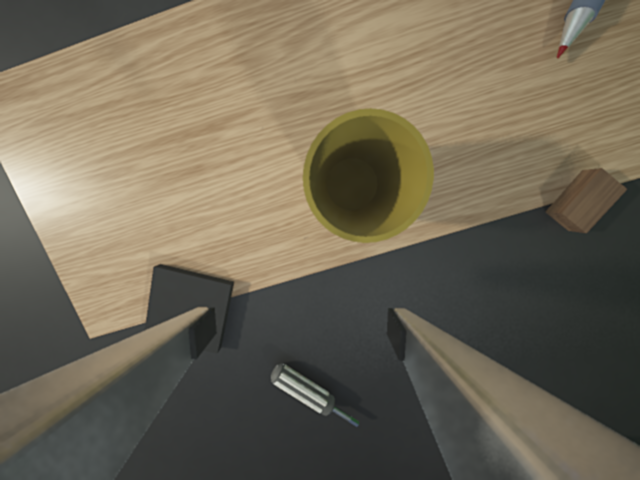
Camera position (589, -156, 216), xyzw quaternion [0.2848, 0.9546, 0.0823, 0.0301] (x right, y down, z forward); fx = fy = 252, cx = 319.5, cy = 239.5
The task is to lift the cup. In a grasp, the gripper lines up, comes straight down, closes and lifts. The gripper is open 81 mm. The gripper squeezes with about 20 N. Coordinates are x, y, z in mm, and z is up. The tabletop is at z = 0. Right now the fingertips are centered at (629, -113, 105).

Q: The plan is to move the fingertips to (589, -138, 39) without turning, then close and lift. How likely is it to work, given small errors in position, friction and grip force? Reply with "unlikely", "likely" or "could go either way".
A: unlikely
